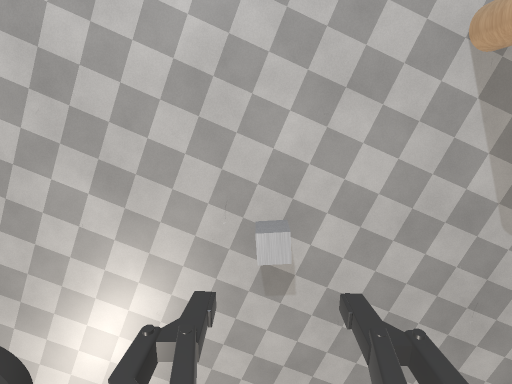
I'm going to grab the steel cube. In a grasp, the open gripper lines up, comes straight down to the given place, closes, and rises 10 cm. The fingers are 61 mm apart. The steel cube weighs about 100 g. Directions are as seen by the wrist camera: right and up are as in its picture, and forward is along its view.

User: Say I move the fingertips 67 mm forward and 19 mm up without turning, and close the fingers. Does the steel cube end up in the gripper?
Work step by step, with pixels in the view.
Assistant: Open fingertips: (229, 239) and (313, 240)
Their height above the table: 7 mm
Way in: clear.
The fingers overlap it by 17 mm from their tips.
Width at the pads: 23 mm
Once gripped, the pads press on it head-on.
Weight: about 100 g
Center of mass: (272, 241), 1 mm horizontally from the middle of where it's gripped
The pads can hold that.
Answer: Yes

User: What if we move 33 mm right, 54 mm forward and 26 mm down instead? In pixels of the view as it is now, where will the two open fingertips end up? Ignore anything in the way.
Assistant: (275, 307) and (364, 309)

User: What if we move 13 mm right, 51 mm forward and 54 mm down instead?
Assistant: (246, 351) and (336, 353)
